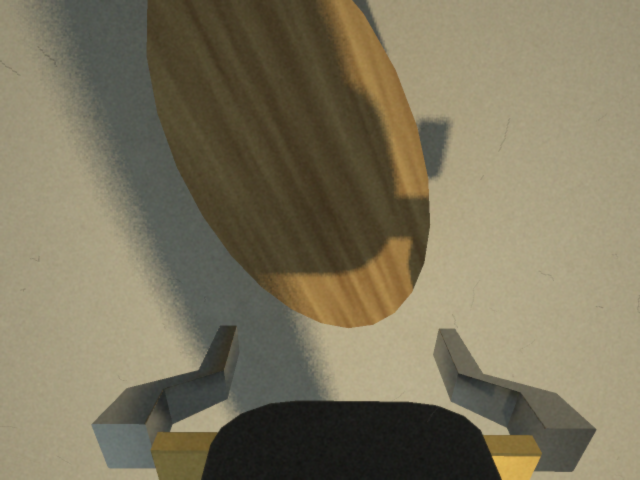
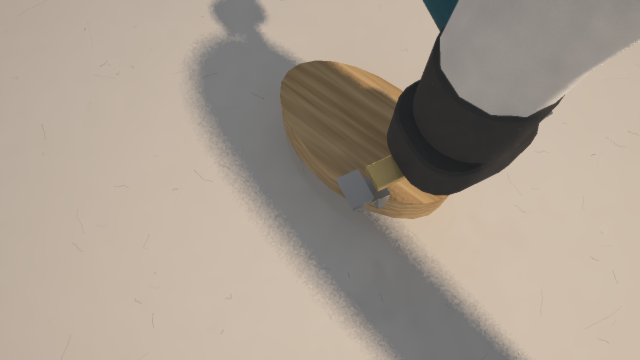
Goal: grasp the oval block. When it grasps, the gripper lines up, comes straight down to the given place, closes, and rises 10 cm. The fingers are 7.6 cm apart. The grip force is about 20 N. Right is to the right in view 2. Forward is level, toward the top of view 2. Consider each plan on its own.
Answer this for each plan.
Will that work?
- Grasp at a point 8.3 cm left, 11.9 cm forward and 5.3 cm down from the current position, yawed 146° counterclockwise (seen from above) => No
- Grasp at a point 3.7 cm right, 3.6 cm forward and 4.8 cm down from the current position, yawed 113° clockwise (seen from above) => No
